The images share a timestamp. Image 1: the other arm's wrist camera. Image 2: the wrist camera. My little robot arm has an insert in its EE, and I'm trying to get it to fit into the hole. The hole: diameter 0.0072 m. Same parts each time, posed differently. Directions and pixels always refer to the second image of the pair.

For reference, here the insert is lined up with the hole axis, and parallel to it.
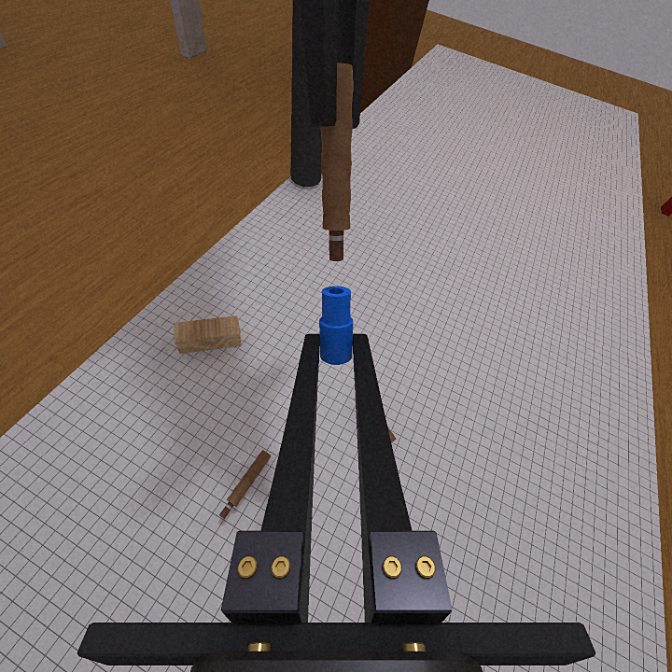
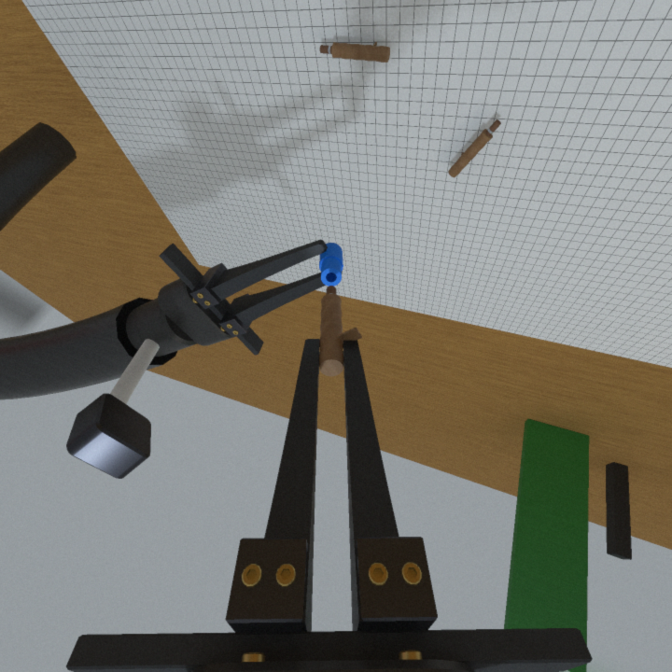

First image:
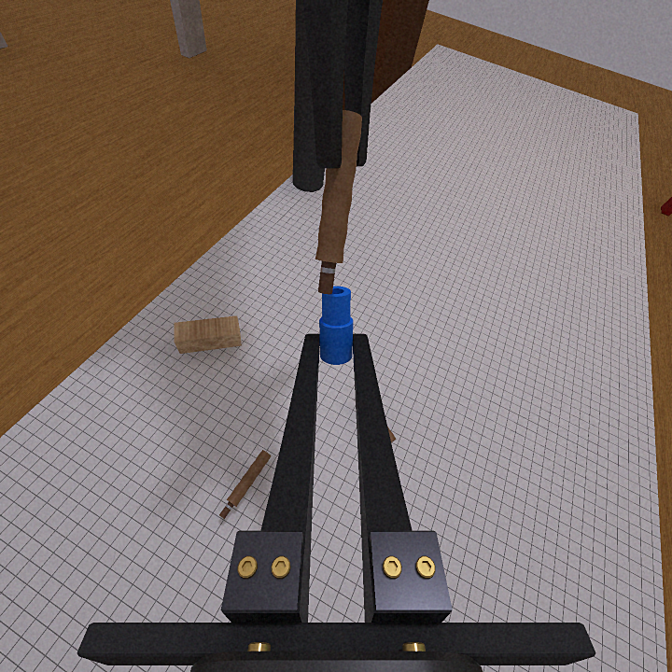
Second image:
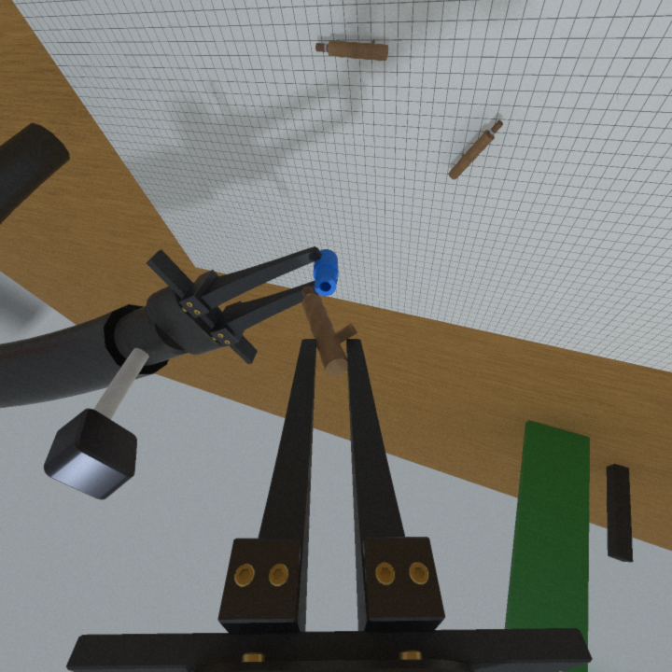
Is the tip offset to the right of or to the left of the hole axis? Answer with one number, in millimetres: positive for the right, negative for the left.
-11.2

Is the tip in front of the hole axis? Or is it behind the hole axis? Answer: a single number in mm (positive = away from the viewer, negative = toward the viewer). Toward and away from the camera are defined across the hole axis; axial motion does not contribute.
+1.6

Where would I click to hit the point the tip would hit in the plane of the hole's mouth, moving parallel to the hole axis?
[307, 287]

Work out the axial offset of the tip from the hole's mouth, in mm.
3.1 mm

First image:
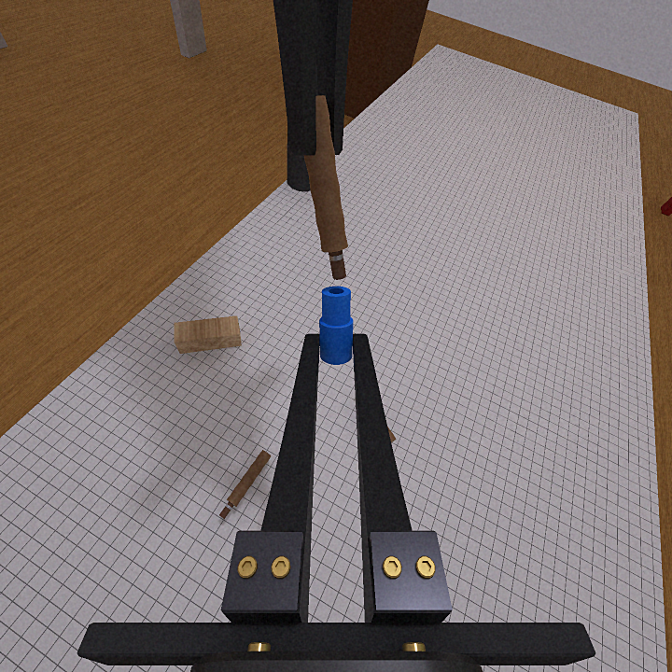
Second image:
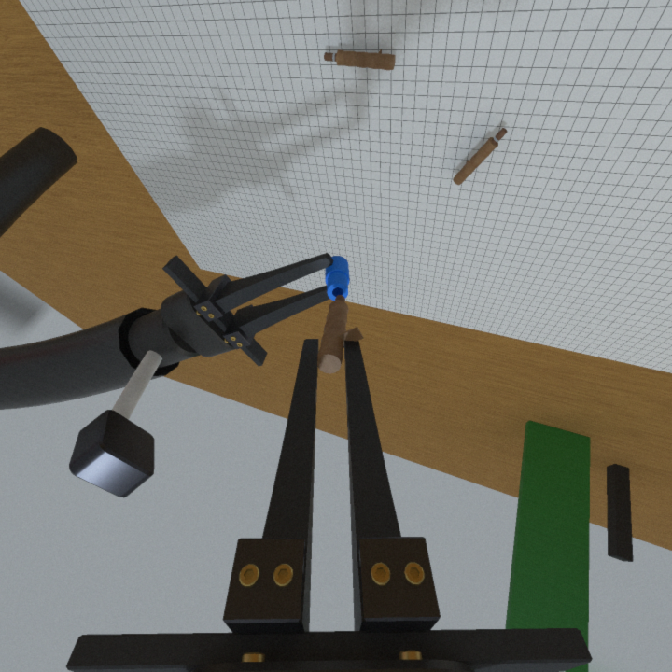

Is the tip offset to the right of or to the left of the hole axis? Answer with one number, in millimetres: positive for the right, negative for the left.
+1.4

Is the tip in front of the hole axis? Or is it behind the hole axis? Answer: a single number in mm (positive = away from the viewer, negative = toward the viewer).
+1.0

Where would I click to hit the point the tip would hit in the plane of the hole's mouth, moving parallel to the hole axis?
[340, 293]

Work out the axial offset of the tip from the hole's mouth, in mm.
6.5 mm
